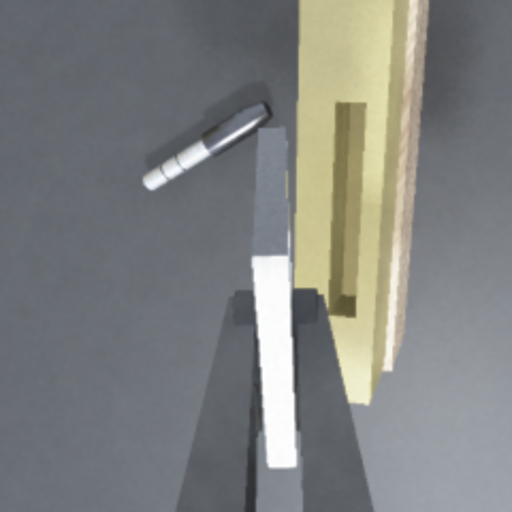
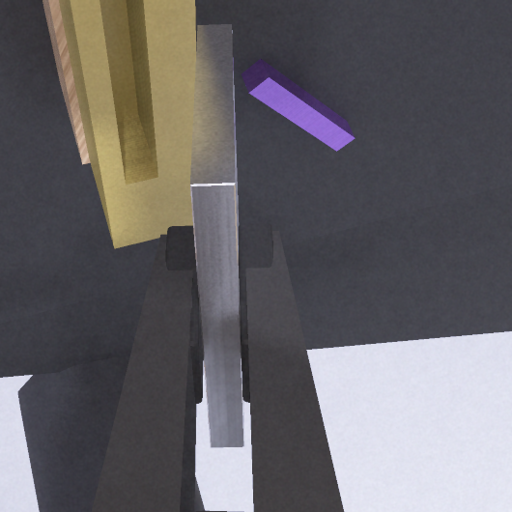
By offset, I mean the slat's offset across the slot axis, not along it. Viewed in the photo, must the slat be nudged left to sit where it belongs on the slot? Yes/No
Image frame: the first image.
No
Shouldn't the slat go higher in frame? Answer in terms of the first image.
Yes
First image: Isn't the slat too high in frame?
No
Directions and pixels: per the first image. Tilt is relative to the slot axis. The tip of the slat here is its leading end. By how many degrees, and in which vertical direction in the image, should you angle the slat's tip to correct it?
20° down
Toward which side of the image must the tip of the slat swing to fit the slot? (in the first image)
Right
